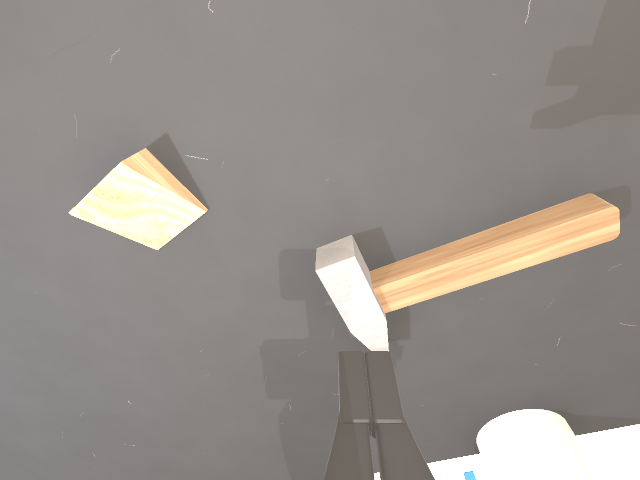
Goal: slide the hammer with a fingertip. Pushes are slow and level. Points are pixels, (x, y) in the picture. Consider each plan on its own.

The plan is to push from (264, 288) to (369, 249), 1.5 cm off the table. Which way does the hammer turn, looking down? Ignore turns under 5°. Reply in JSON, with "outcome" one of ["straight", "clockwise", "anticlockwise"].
{"outcome": "clockwise"}

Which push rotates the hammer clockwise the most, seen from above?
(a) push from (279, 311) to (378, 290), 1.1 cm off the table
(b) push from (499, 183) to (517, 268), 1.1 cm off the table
(b)

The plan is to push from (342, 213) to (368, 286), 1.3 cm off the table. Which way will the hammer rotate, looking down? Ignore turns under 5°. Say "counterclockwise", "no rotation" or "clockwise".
no rotation

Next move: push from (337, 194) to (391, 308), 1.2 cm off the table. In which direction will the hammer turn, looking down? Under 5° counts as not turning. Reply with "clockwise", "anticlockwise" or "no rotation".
clockwise

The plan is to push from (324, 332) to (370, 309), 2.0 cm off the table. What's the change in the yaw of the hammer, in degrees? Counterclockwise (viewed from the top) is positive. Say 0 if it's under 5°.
22

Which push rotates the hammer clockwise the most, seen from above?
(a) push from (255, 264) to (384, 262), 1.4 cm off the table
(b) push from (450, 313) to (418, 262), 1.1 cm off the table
(a)
